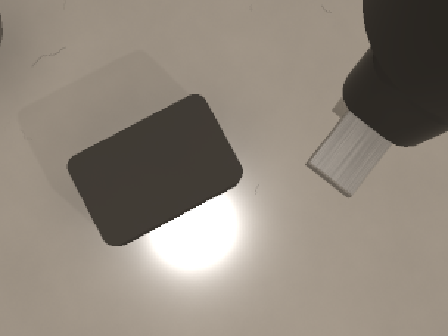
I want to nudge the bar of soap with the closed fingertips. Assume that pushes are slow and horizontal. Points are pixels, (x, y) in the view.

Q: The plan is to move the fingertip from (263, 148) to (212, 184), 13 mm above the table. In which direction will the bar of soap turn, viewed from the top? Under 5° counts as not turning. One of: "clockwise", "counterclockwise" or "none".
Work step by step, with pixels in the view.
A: In the view, it goes mostly left.
The center of mass is at (157, 171).
The push's line passes below the center of mass.
Pushing left, below the center of mass, turns it clockwise.
Answer: clockwise
